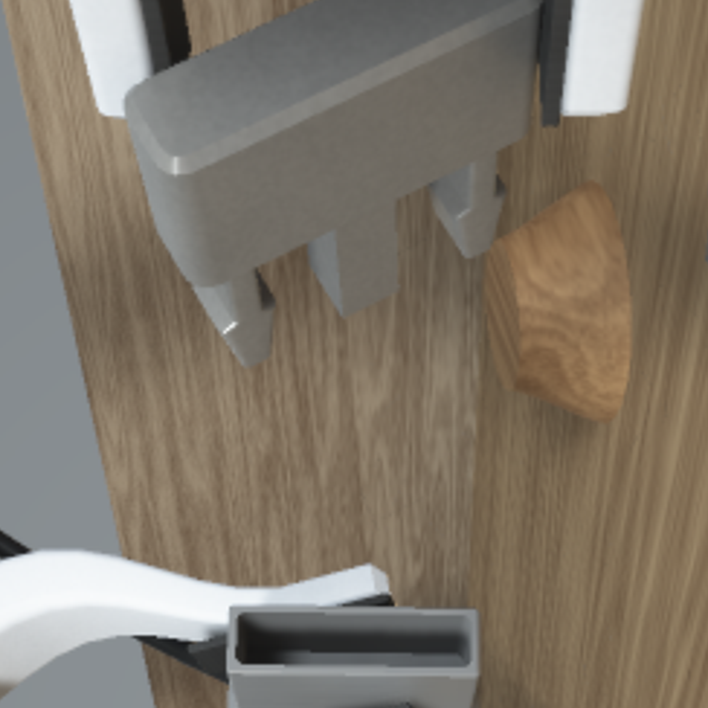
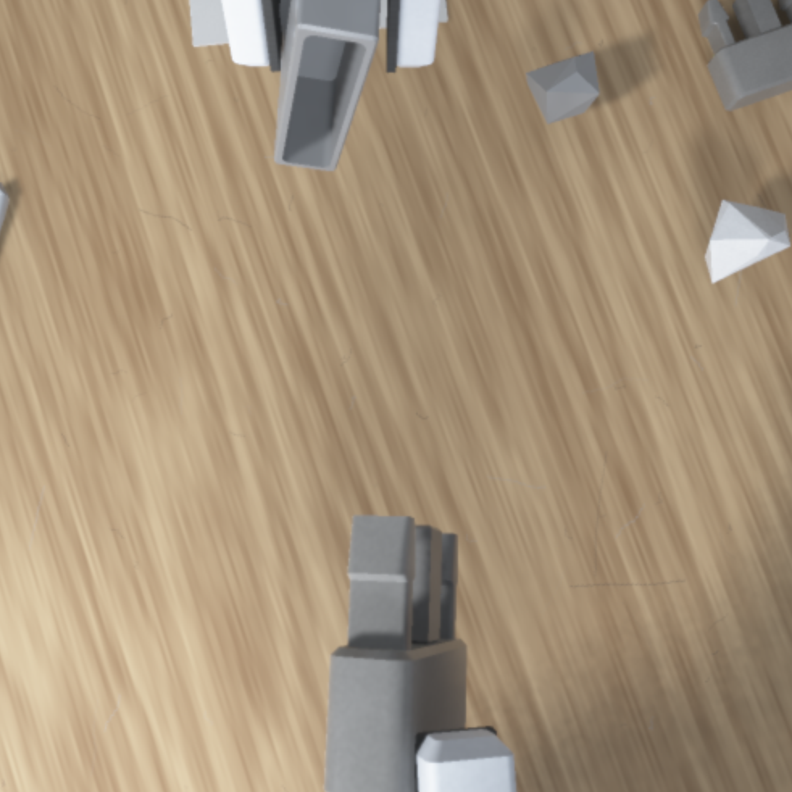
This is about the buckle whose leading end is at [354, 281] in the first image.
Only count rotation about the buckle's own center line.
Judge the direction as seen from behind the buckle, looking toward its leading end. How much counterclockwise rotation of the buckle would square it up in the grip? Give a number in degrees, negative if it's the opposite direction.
-29.3

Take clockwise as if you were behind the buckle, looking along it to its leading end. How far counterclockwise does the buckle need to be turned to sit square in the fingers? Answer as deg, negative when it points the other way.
-29.3

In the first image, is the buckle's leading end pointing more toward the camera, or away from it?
away

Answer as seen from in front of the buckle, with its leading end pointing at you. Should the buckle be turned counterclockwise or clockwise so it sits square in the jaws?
counterclockwise
